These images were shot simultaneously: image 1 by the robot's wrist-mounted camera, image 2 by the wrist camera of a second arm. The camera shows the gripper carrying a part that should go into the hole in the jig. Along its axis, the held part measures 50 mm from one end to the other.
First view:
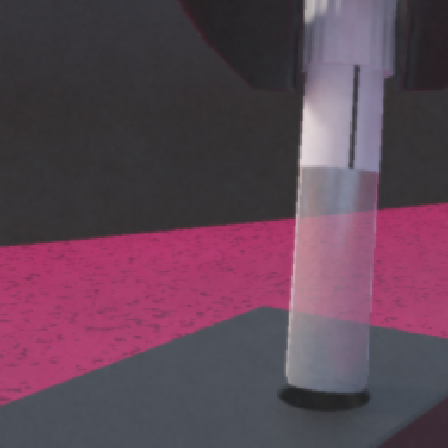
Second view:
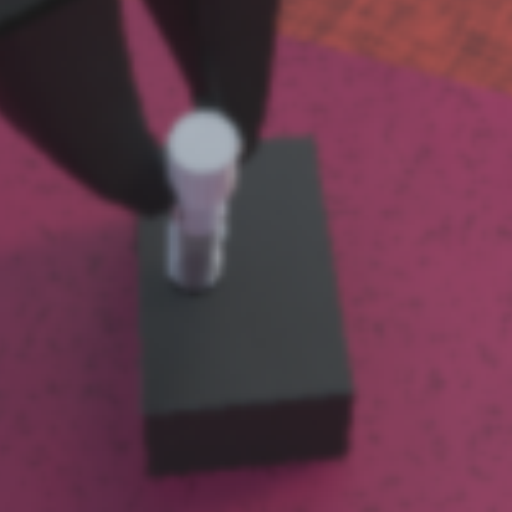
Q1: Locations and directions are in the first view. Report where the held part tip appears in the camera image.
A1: (325, 386)
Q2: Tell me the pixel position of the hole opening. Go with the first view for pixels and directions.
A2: (324, 394)
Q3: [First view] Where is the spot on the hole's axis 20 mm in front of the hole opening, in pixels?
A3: (323, 218)
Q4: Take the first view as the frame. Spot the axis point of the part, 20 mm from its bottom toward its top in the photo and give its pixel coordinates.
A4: (336, 207)
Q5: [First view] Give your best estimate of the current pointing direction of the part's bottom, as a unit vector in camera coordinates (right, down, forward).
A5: [-0.08, 0.98, -0.19]
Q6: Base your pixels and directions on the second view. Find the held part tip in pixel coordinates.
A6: (194, 270)
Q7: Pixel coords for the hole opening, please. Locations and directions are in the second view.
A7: (195, 273)
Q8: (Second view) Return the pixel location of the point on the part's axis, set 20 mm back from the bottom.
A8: (197, 223)
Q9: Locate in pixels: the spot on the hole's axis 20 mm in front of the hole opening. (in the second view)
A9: (193, 209)
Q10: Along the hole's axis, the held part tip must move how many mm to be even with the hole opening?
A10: 1 mm
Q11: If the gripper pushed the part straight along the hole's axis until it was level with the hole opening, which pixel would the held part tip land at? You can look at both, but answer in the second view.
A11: (194, 273)
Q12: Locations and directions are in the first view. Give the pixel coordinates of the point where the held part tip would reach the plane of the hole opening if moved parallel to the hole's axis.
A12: (325, 394)
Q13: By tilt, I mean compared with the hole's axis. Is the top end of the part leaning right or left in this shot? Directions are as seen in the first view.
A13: Right.
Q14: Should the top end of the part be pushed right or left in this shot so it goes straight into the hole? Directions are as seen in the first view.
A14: Left.
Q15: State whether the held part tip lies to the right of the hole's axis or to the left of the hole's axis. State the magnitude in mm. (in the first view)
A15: 0 mm
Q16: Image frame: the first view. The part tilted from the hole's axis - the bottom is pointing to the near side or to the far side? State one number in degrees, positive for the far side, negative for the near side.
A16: -10.9
